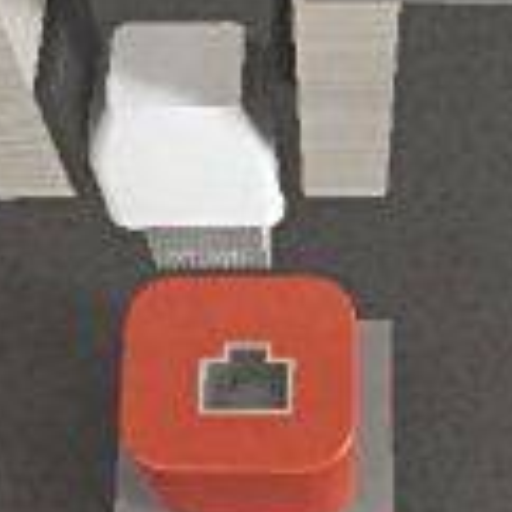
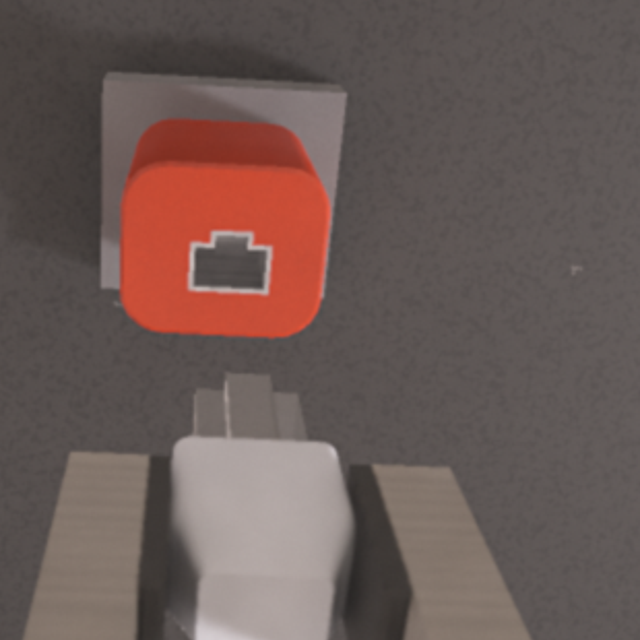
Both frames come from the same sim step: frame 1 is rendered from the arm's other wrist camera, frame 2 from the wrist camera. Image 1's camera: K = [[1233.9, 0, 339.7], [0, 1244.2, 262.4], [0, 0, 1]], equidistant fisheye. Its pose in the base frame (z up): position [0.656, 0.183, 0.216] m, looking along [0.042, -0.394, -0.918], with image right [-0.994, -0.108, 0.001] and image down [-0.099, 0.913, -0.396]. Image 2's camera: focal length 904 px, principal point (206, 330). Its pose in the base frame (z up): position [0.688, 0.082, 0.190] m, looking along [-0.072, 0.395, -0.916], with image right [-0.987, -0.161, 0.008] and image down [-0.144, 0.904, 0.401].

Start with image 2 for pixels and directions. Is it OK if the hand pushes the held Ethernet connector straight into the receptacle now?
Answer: Yes. It's lined up and straight, so push it straight in.
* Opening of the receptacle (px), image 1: (245, 385)
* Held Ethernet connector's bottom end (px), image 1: (213, 239)
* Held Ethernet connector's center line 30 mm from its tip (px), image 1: (180, 87)
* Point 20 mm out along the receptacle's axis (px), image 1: (234, 337)
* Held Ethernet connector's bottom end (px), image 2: (244, 415)
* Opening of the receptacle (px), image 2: (229, 268)
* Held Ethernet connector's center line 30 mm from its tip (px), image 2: (260, 586)
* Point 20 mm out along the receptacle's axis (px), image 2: (234, 314)
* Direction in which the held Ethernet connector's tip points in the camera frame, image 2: [-0.01, -0.40, 0.92]
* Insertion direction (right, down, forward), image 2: [-0.01, -0.40, 0.92]
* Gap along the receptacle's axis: 50.2 mm
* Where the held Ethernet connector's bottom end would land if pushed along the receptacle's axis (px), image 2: (230, 268)
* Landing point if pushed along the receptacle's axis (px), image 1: (246, 385)
